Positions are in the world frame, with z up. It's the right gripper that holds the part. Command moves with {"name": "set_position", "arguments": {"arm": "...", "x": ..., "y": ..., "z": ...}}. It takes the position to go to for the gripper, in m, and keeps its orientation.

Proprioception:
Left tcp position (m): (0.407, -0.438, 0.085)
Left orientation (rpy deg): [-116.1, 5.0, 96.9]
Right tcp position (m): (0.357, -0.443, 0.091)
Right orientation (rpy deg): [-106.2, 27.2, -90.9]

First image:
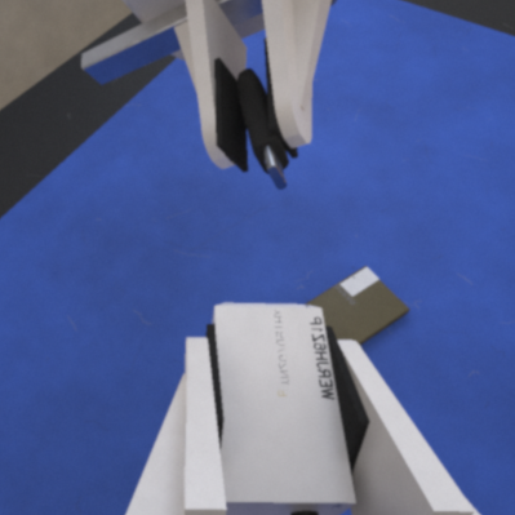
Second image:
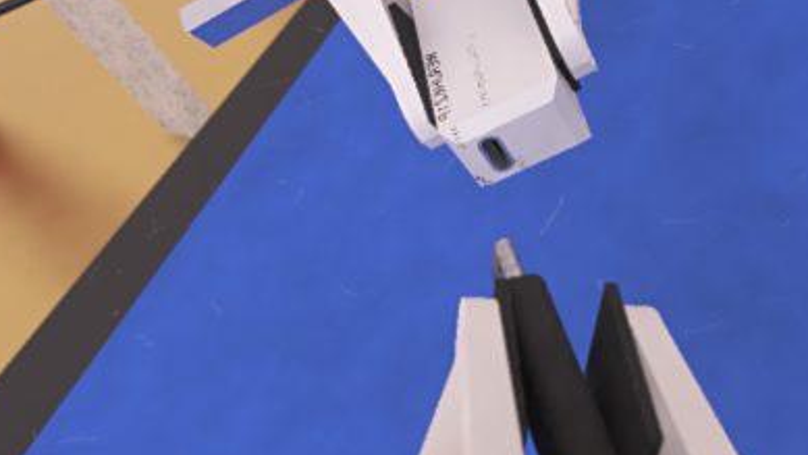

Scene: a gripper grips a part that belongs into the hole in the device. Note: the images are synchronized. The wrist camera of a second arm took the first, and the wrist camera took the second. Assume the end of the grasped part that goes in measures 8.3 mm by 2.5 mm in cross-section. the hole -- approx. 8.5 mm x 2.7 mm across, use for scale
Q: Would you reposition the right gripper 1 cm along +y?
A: {"name": "set_position", "arguments": {"arm": "right", "x": 0.357, "y": -0.433, "z": 0.091}}
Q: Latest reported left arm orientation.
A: [-116.1, 5.0, 96.9]
